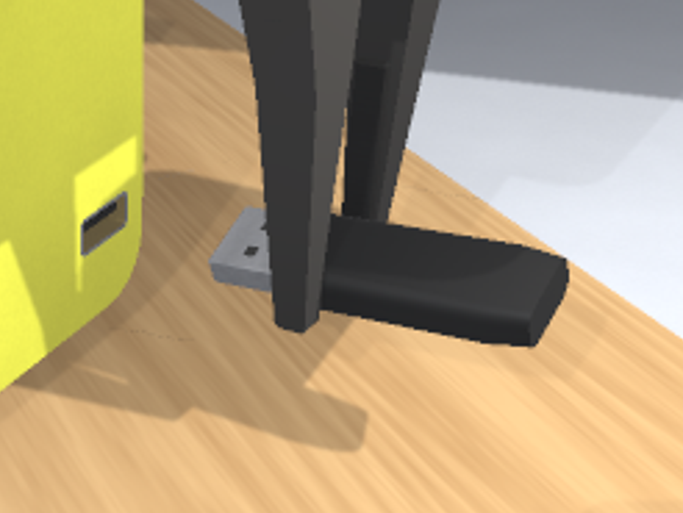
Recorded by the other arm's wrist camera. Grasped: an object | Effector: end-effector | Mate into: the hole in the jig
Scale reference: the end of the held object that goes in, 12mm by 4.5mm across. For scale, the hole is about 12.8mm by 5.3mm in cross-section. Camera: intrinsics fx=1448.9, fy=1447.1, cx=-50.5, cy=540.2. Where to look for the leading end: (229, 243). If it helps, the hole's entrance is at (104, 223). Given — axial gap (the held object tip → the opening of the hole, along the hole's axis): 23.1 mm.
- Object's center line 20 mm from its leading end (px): (350, 266)
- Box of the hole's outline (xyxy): [82, 193, 125, 254]
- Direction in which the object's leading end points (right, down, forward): [-0.76, -0.28, 0.59]
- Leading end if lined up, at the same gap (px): (232, 255)
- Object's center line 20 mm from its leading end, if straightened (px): (352, 273)
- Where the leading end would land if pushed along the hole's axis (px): (100, 211)

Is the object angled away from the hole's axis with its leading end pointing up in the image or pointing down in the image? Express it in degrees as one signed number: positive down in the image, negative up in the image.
3

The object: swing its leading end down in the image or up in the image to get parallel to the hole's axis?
Up

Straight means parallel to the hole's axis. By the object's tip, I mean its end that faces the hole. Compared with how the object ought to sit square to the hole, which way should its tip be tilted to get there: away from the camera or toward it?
Toward it

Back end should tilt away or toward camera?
away

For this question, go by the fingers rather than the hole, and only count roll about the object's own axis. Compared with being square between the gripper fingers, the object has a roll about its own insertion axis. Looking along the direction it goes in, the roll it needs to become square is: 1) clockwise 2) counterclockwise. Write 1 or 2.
1

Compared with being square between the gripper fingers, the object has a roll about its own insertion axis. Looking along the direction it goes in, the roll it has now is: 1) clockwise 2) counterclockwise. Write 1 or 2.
2

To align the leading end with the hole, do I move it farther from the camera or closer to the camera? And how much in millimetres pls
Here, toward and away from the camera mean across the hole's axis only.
2.3 mm farther

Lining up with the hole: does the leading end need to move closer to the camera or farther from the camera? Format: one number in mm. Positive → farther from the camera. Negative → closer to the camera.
2.3

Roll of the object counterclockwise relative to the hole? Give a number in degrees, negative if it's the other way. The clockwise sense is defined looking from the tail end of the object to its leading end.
21

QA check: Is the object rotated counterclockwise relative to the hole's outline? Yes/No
Yes
